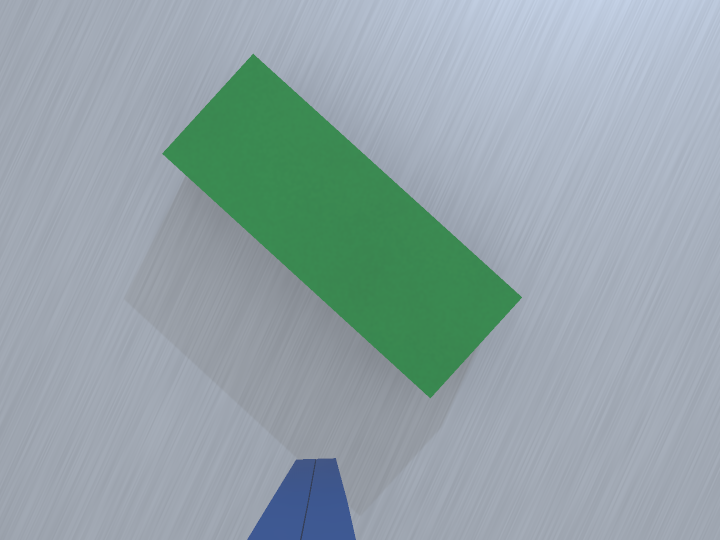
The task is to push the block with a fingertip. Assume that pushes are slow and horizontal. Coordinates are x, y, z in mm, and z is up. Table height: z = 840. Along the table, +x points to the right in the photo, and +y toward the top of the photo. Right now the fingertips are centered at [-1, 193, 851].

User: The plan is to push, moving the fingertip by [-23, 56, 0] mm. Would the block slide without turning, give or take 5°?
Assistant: No.

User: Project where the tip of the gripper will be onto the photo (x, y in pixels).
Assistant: [186, 156]

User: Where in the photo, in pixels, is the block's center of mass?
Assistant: [343, 228]
